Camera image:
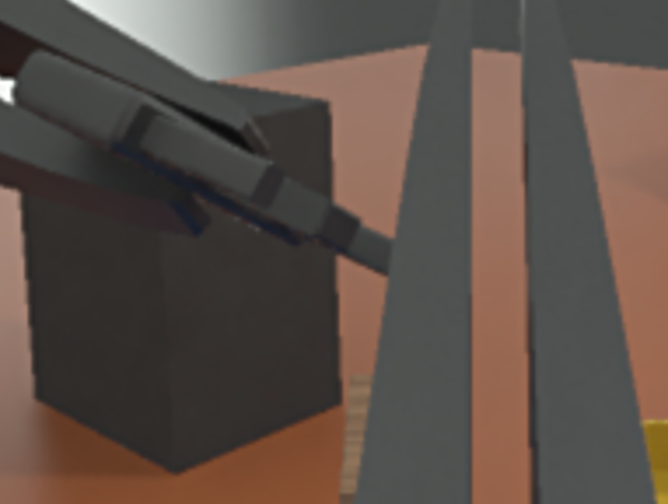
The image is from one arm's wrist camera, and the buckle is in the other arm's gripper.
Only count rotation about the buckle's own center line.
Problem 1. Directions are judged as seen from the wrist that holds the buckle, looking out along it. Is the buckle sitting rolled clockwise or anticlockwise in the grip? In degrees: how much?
17 deg clockwise
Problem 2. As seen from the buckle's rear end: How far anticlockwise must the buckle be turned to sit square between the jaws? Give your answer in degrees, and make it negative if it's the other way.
17
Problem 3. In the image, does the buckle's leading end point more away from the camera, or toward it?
Toward
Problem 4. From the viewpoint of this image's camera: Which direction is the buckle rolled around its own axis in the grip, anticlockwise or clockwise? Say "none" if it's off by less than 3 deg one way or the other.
Anticlockwise
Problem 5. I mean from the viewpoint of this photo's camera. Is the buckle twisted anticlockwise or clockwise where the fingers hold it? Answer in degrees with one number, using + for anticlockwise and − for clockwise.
17
